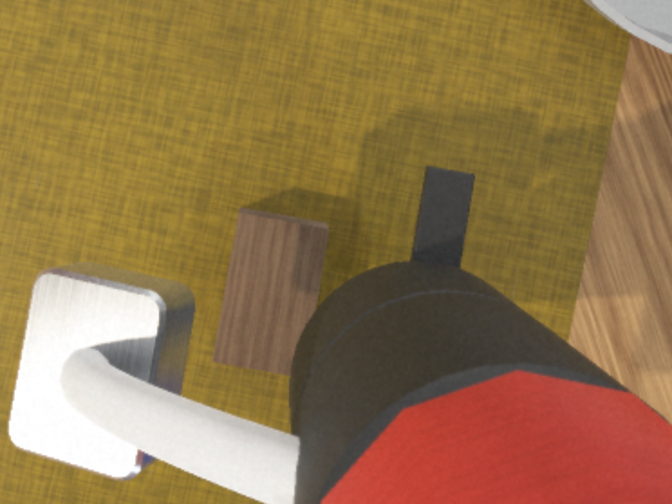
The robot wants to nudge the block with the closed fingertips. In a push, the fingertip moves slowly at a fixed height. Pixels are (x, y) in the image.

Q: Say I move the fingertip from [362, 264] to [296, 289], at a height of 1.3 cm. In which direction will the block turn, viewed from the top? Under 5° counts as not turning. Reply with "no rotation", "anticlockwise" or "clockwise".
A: no rotation
